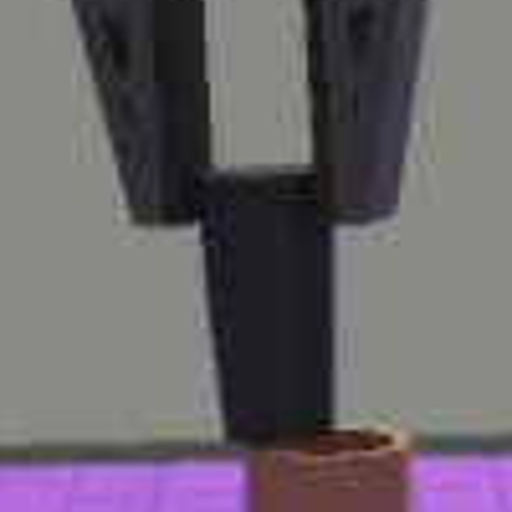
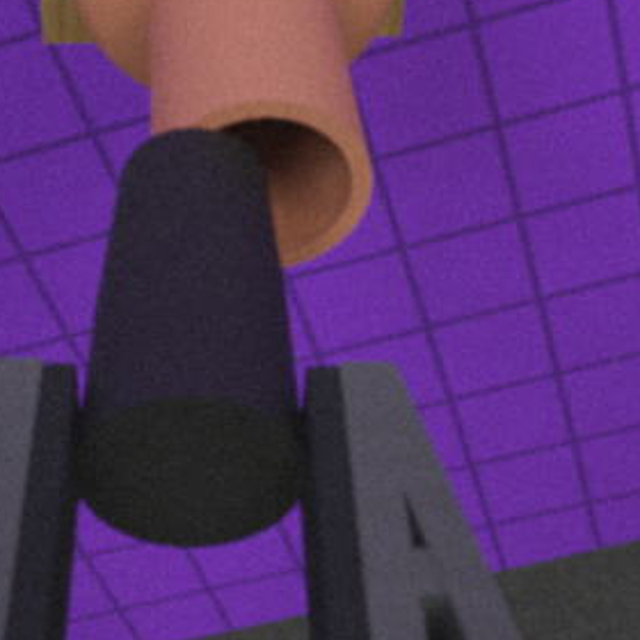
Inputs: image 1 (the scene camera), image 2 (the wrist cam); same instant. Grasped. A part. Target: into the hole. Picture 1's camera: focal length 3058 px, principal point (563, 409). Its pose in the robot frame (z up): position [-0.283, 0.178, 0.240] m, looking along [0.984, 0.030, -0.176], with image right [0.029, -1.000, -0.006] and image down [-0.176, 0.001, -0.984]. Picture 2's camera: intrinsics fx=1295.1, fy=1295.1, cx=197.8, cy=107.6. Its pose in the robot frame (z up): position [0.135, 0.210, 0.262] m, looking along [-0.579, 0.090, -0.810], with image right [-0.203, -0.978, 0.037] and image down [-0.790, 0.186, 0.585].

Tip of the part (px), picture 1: (280, 434)
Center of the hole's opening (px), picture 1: (327, 441)
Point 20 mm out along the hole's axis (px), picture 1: (324, 269)
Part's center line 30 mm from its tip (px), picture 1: (264, 177)
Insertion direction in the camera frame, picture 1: [0.01, 0.98, 0.18]
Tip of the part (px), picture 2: (193, 186)
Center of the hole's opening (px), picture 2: (262, 189)
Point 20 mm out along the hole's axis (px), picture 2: (282, 359)
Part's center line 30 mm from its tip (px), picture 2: (190, 466)
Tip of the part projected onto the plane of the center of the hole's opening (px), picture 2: (193, 183)
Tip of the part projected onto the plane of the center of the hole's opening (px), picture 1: (280, 438)
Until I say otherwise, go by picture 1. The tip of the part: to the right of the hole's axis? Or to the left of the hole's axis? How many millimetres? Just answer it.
Left, 5 mm
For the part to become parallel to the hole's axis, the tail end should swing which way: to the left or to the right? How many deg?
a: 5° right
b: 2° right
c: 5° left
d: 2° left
b
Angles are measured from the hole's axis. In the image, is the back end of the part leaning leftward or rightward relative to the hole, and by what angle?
Leftward, 2°
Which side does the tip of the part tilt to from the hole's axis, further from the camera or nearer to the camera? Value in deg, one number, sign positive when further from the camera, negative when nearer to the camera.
-1
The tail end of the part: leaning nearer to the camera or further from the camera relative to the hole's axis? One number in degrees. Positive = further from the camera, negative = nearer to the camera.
1
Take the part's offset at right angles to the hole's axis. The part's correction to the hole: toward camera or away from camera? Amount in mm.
Toward camera, 3 mm.
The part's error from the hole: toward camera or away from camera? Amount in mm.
Away from camera, 3 mm.
